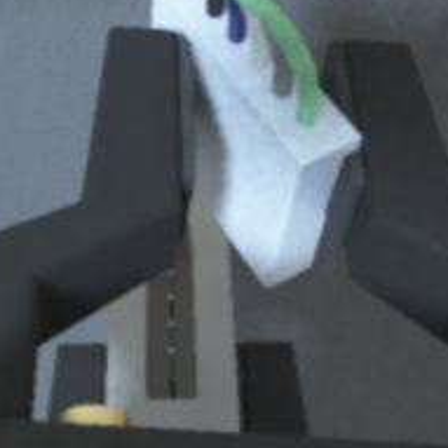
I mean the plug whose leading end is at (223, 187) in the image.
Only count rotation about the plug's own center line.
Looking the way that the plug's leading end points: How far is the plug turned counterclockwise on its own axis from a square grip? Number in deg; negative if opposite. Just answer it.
31.0

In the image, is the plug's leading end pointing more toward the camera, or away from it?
Away

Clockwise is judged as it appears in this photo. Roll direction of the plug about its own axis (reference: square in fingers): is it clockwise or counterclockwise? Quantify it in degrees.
Counterclockwise, 31.0°
